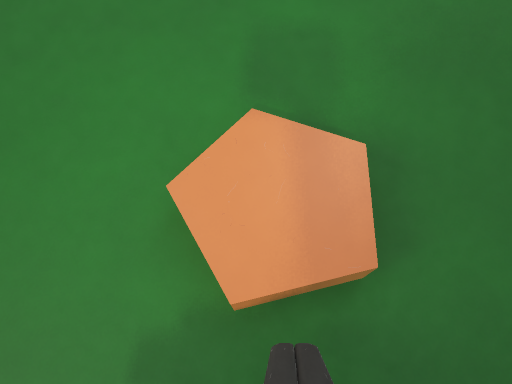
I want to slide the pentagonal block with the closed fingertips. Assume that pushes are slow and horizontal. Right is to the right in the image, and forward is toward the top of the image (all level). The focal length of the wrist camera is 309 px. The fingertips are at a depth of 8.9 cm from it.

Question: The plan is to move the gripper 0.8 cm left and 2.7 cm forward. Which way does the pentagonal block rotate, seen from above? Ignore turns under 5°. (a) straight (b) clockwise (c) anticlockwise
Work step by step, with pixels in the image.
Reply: The push goes from (293, 349) to (264, 257).
In the image, it goes mostly up.
The center of mass is at (276, 203).
The push's line passes left of the center of mass.
Pushing up, left of the center of mass, turns it clockwise.
Answer: b
